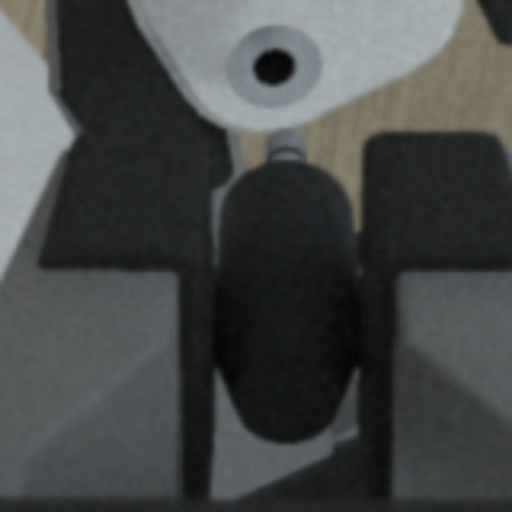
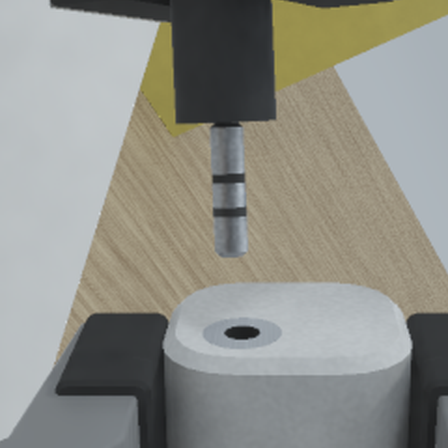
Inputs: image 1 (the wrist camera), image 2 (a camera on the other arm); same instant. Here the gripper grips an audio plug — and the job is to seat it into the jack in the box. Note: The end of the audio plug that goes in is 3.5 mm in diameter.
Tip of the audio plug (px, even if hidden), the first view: [286, 144]
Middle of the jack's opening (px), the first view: [274, 67]
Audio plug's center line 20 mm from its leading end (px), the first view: [286, 258]
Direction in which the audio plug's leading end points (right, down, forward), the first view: [0.01, -0.34, 0.94]
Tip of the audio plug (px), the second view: [231, 256]
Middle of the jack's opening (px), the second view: [242, 333]
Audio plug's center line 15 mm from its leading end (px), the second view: [225, 112]
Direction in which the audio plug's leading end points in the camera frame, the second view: [0.04, 1.00, 0.06]
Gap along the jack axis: 9 mm
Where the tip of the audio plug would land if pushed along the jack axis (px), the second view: [233, 339]
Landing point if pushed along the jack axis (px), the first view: [274, 86]
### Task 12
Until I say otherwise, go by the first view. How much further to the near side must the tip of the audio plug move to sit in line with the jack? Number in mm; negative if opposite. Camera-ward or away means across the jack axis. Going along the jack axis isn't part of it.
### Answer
2
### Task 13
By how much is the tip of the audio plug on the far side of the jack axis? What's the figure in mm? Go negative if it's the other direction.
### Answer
2
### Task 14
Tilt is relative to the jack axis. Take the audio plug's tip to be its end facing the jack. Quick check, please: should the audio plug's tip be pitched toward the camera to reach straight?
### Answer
Yes
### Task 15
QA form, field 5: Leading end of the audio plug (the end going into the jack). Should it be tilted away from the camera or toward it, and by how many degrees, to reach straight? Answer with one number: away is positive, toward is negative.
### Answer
-10°
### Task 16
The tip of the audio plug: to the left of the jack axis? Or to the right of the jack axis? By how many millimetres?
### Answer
0 mm
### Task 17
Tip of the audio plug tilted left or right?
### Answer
Right
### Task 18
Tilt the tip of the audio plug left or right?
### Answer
Left
